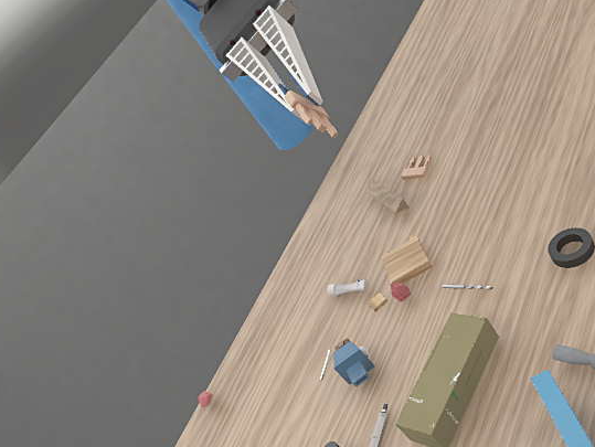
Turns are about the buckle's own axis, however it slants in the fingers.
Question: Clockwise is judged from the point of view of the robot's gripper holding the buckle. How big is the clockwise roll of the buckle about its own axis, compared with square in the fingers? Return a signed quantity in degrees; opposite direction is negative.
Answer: 10
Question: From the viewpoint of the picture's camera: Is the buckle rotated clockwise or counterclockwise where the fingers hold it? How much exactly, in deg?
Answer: counterclockwise, 10°
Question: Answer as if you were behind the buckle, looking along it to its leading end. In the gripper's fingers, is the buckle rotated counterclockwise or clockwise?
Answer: clockwise
